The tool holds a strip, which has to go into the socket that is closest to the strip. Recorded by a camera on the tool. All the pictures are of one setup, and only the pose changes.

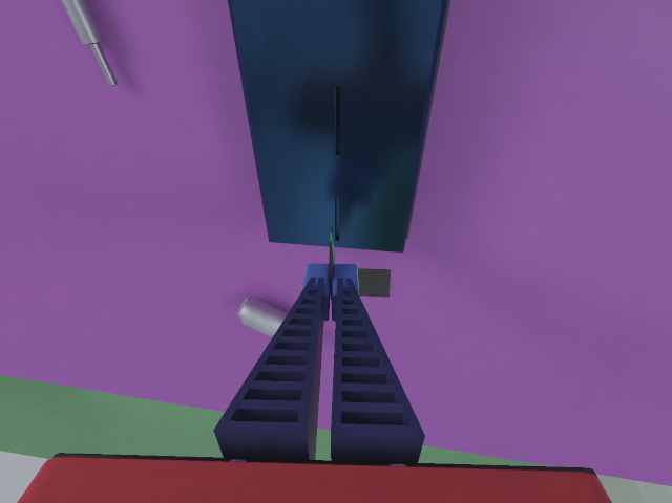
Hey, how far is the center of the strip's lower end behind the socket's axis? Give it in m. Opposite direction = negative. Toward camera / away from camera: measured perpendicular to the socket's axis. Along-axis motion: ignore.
0.0069
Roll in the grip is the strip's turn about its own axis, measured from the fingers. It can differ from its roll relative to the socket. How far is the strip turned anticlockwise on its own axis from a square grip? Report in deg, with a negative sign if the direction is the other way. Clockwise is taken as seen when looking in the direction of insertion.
4
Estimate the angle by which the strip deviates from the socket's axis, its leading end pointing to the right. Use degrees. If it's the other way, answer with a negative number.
-5
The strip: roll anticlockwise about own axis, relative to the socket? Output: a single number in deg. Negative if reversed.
4
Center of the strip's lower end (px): (333,248)
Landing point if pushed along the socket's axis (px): (337,230)
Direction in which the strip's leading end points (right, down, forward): [0.03, -0.66, 0.75]

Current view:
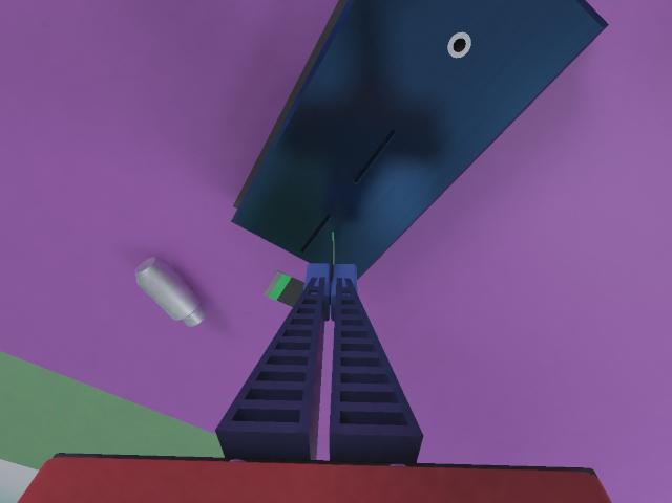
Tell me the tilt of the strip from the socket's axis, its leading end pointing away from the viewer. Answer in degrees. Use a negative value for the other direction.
-2
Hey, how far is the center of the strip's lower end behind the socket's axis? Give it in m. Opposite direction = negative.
0.0008
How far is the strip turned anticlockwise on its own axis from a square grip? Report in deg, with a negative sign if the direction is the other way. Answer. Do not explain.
0
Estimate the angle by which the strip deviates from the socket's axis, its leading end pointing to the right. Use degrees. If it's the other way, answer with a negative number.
-4
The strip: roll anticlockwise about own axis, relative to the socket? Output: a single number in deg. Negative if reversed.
32
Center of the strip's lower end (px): (333,248)
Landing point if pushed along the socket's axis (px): (334,239)
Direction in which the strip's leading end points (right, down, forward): [0.03, -0.66, 0.75]

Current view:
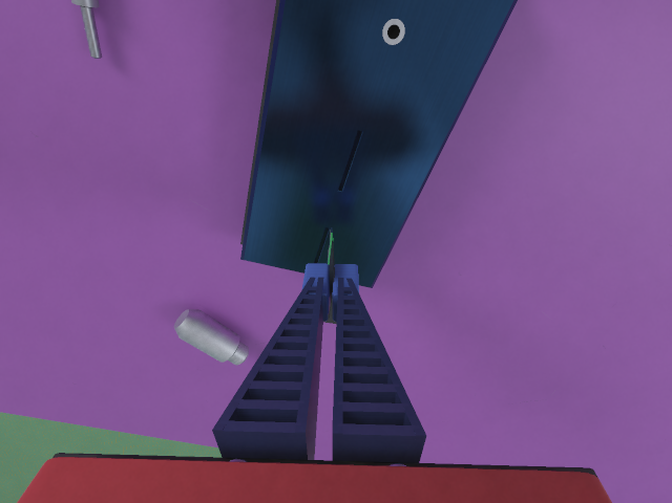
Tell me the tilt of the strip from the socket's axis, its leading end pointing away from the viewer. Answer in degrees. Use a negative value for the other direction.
-1
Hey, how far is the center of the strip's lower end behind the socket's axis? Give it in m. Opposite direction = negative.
-0.0047
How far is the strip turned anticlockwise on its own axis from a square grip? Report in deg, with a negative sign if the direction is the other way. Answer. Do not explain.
-5
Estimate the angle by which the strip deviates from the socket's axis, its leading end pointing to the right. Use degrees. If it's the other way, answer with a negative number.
-3
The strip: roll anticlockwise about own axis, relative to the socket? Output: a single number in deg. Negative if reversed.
11
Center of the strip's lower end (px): (329,249)
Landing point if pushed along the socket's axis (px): (329,242)
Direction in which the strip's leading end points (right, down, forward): [-0.05, -0.64, 0.77]

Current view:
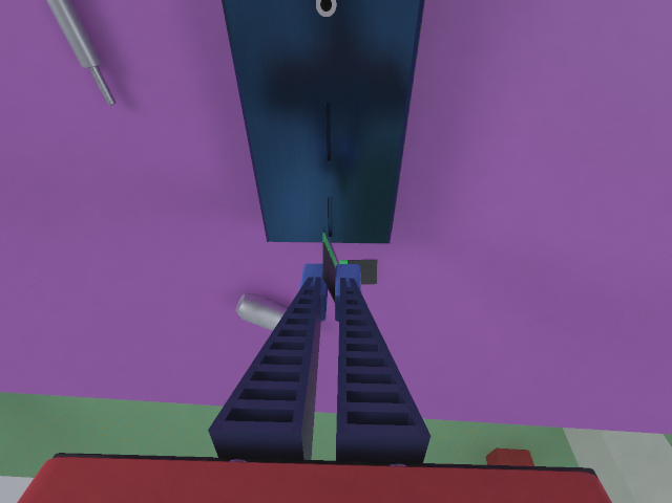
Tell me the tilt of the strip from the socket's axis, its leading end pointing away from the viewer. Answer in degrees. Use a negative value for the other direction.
0
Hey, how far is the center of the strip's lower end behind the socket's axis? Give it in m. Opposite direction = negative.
-0.0050
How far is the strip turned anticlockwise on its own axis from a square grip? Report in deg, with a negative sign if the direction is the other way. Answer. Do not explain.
16
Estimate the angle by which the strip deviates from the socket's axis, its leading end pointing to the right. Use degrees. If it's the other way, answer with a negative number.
-3
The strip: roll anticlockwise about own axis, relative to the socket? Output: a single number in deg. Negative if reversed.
16
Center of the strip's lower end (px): (332,247)
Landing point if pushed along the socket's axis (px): (333,211)
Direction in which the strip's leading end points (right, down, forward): [-0.02, -0.69, 0.73]

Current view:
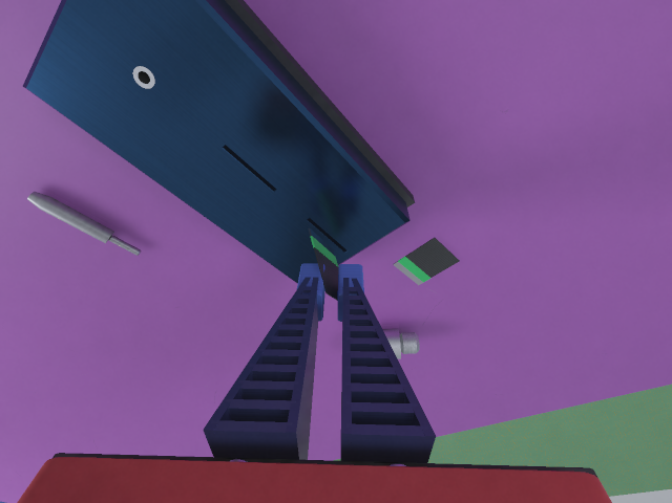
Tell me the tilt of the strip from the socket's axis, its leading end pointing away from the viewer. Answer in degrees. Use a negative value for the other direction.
-18
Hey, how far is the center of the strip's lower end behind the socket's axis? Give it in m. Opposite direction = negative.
-0.0045
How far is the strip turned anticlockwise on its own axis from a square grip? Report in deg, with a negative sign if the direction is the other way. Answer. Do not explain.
23
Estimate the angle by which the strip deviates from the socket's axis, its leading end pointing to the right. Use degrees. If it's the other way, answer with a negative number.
-18
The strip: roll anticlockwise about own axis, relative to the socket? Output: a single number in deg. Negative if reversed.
-16
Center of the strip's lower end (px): (321,240)
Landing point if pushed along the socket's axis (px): (322,228)
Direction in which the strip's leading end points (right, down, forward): [-0.26, -0.85, 0.47]

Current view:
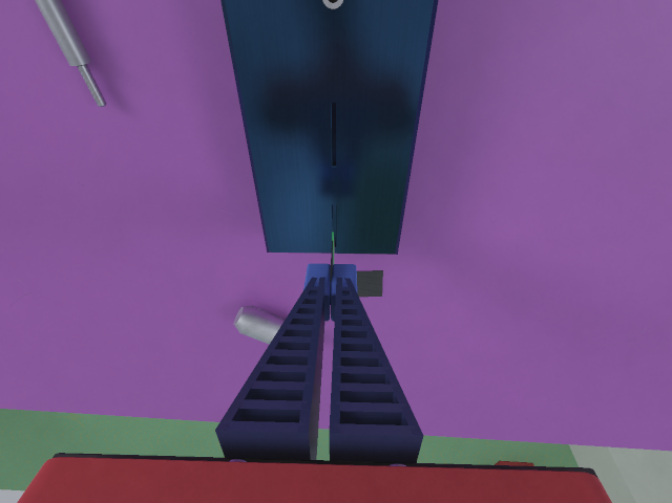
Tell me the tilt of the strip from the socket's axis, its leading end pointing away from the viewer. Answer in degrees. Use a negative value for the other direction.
0
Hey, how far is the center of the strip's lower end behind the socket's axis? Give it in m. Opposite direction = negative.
0.0000
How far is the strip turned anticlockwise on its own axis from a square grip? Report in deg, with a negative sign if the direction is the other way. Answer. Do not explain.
0
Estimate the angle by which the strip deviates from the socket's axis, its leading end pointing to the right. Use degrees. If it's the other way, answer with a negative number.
0
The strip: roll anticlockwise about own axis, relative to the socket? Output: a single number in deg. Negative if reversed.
0
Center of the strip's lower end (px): (333,248)
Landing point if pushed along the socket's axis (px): (334,227)
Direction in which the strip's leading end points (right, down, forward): [0.03, -0.66, 0.75]

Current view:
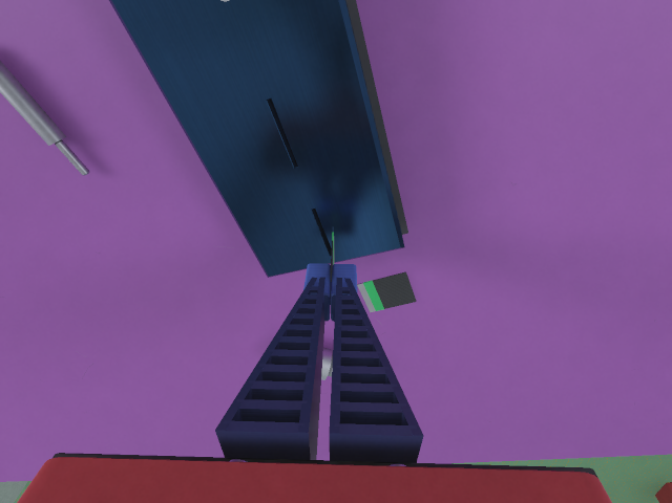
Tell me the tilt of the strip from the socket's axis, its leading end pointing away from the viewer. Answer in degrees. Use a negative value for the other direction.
-4
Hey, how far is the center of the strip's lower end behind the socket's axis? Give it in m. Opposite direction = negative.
0.0072
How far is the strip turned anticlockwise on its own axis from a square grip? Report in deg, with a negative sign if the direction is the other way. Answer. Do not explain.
0
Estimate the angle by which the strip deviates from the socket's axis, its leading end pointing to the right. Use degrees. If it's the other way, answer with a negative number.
-1
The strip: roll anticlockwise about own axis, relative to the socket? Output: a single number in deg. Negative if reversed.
-18
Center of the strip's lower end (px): (333,248)
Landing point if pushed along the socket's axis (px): (333,247)
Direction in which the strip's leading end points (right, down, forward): [0.03, -0.66, 0.75]

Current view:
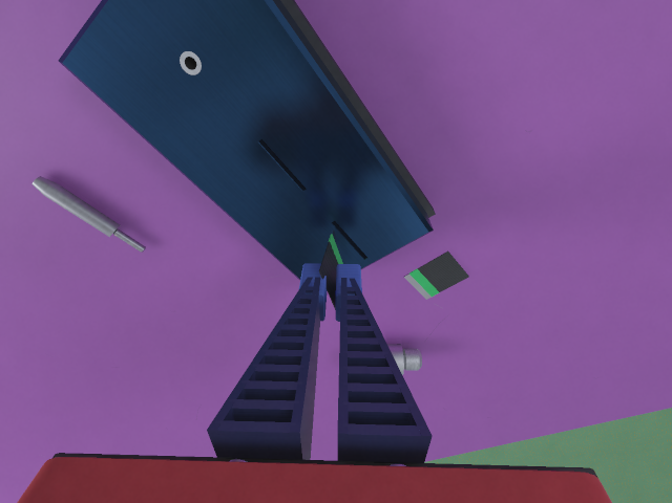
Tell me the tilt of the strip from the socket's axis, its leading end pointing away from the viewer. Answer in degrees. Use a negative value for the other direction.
3
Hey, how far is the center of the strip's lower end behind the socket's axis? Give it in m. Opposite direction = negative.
0.0034
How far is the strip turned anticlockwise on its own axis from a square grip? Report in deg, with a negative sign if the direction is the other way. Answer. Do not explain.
18
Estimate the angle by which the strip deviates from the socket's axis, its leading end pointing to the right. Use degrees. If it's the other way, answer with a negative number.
9
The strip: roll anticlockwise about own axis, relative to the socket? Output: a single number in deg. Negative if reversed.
-19
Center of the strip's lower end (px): (341,252)
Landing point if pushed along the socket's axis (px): (341,246)
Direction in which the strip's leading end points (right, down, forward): [0.16, -0.57, 0.80]
